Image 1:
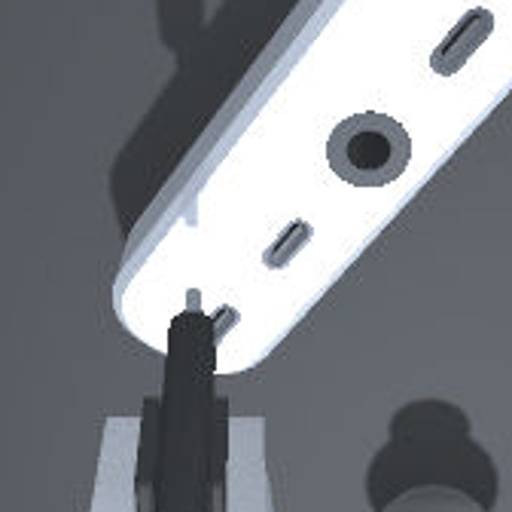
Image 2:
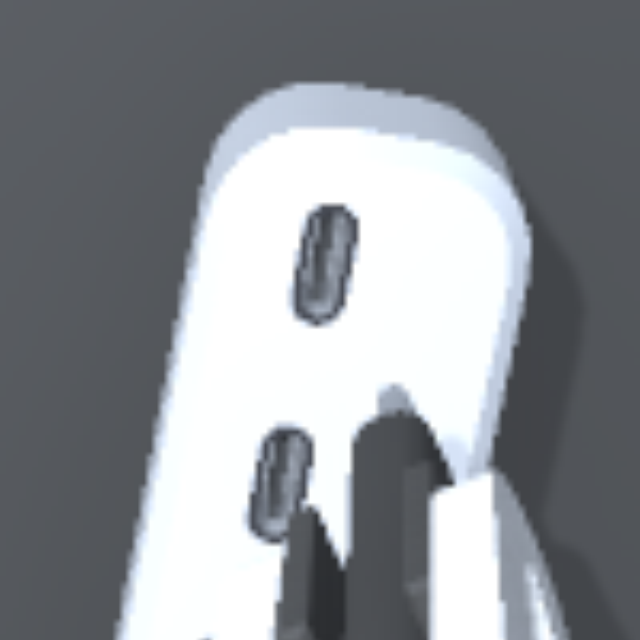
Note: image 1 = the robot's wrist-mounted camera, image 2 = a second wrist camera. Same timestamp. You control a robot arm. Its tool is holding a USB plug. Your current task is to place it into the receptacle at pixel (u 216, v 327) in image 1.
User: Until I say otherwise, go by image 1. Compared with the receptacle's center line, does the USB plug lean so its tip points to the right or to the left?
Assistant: Left

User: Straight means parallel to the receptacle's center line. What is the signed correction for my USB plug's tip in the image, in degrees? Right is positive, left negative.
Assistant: 5°

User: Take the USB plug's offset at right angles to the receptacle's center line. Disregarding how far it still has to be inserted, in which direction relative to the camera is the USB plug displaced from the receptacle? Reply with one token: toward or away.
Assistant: toward

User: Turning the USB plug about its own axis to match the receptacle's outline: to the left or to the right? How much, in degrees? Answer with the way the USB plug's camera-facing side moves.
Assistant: Right, 34 degrees

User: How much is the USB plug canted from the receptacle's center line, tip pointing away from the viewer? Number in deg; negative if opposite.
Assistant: 2
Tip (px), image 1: (194, 311)
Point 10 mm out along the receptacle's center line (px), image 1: (208, 370)
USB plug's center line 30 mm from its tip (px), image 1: (185, 460)
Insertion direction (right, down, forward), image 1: [0.09, -0.62, 0.78]
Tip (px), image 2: (408, 431)
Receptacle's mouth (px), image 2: (324, 264)
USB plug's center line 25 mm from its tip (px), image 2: (409, 608)
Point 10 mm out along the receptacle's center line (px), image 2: (330, 310)
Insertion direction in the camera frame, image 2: [-0.07, -0.17, 0.98]
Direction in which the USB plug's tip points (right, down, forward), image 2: [0.00, -0.22, 0.97]
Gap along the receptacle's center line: 10.7 mm
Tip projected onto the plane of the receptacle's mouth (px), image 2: (398, 376)
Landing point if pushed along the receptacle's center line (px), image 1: (203, 267)
